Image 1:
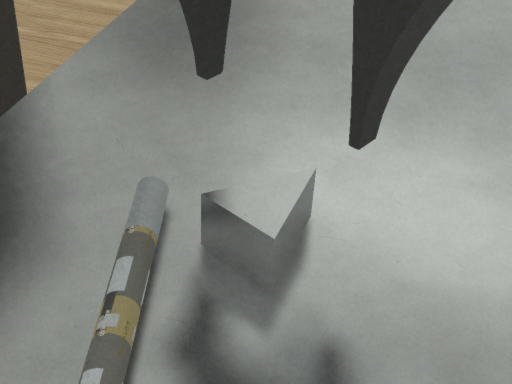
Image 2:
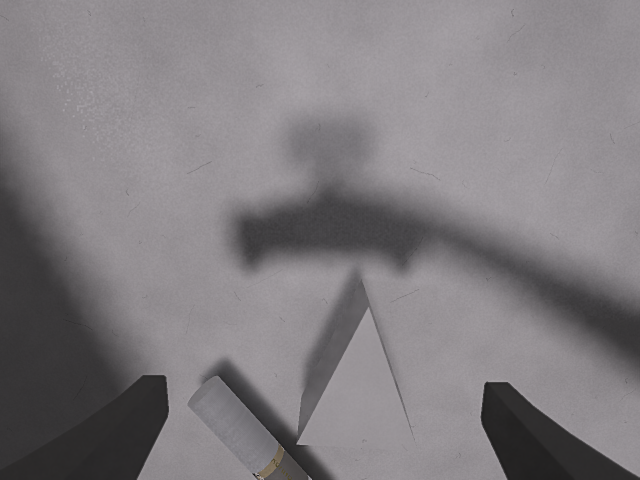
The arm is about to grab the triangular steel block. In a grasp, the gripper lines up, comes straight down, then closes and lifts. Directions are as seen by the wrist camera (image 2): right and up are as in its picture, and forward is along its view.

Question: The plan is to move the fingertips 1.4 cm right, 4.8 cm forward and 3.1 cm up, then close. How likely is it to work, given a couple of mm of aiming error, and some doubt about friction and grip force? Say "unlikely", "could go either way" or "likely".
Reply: could go either way
